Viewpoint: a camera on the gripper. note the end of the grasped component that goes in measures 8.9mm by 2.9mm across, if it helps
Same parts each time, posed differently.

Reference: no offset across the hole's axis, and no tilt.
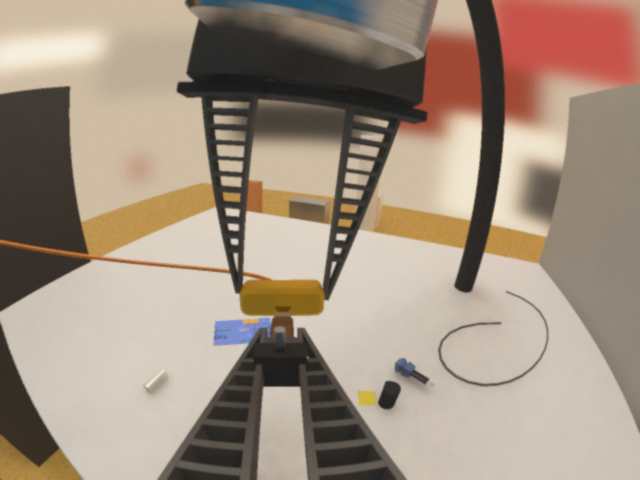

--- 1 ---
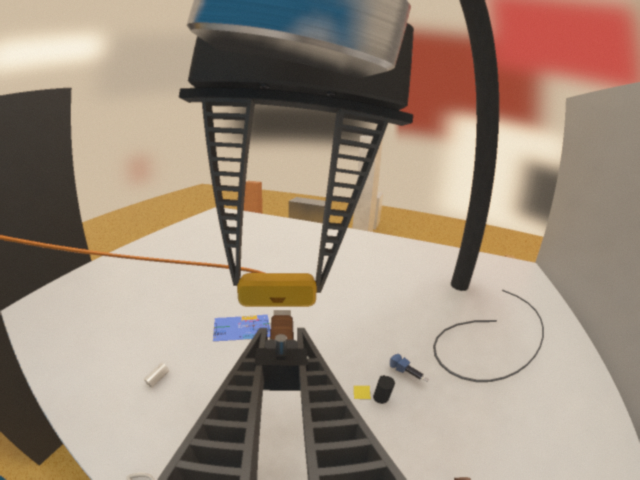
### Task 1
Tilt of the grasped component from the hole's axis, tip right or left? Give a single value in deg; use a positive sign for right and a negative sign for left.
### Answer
-0.9

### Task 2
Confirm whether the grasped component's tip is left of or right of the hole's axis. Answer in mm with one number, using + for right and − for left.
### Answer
3.0

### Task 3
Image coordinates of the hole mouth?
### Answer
(277, 300)

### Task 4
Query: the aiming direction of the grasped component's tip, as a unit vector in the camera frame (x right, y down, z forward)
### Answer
[-0.11, -0.32, 0.94]

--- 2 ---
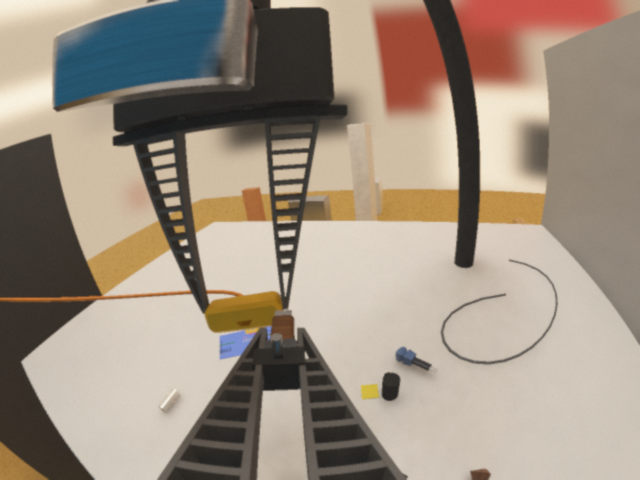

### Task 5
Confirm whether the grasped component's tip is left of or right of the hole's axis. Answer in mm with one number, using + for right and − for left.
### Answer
20.7

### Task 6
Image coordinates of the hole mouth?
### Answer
(244, 323)

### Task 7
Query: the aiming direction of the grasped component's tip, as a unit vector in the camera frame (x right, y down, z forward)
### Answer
[-0.08, -0.31, 0.95]

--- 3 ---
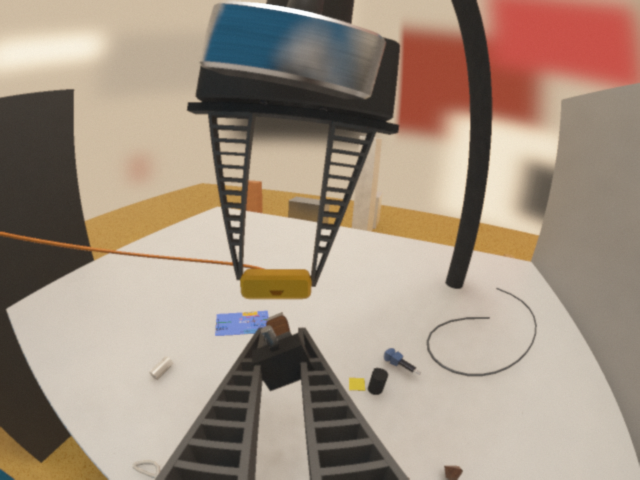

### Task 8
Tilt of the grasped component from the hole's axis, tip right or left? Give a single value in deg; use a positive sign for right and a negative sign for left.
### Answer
-5.9

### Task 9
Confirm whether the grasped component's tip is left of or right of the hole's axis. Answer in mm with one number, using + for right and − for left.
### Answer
1.0

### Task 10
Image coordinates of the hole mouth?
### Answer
(276, 293)

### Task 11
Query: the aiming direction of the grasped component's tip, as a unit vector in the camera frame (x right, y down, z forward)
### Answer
[-0.21, -0.16, 0.96]

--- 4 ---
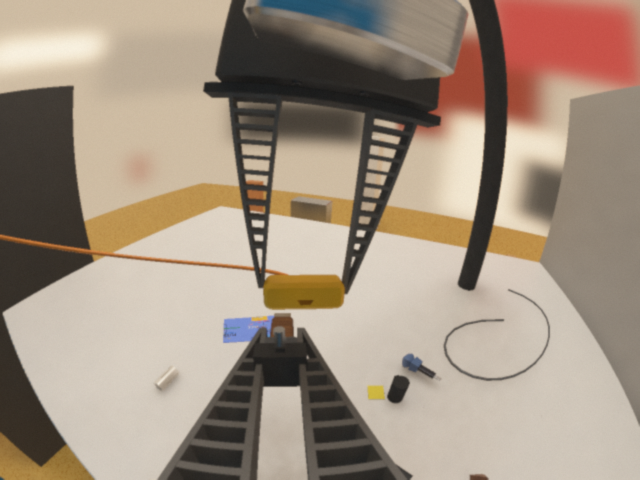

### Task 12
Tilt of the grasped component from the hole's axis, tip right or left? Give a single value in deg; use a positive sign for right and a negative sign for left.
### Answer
0.0

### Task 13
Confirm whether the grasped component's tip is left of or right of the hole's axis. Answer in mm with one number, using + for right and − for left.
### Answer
-12.9

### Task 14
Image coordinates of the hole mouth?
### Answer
(305, 302)

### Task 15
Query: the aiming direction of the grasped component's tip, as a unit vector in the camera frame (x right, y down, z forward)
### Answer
[-0.10, -0.21, 0.97]
